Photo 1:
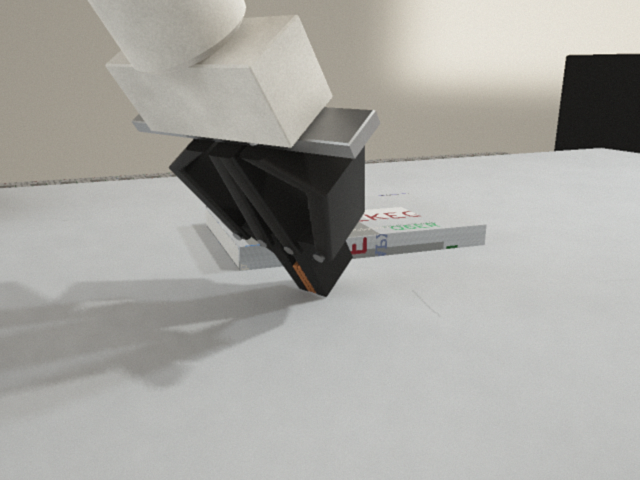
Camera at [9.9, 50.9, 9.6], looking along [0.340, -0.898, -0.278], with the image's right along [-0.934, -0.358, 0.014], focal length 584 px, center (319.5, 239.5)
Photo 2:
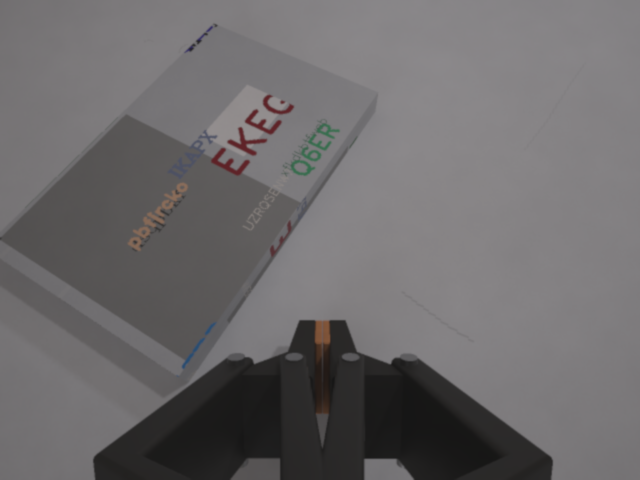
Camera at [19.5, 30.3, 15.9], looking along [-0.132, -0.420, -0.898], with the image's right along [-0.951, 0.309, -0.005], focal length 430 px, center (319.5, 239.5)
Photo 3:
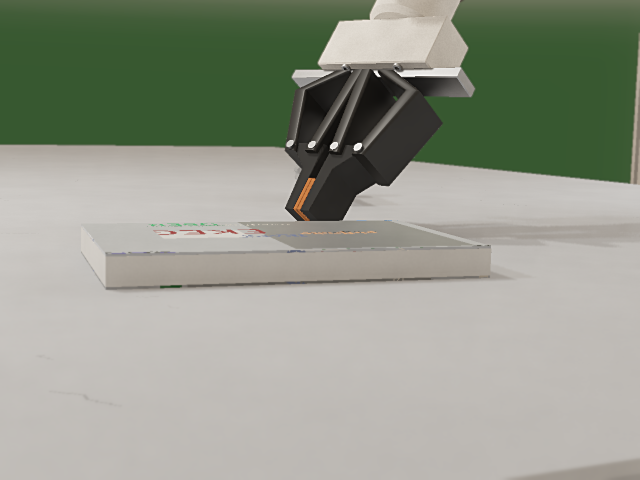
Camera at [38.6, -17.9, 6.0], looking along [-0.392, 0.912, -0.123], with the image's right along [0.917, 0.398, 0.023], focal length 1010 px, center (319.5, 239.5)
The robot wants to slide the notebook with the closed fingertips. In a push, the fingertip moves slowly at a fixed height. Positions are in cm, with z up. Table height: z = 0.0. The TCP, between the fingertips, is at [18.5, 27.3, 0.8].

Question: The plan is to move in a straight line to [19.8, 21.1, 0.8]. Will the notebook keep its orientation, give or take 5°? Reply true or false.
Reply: true
